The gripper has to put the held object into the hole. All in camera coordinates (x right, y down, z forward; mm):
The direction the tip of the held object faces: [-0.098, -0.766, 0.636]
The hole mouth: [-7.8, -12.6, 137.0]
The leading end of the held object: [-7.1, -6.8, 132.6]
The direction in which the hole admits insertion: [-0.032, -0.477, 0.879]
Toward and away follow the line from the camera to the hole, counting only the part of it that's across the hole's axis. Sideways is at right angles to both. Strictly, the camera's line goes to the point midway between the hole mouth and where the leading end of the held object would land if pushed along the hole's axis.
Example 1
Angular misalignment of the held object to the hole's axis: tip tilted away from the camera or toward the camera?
Toward
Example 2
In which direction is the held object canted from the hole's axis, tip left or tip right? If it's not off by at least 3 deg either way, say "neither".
Left
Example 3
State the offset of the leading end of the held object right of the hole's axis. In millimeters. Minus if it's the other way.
0.6
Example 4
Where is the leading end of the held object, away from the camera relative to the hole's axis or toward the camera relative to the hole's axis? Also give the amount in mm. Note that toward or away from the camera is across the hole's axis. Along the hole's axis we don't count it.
Away, 2.9 mm
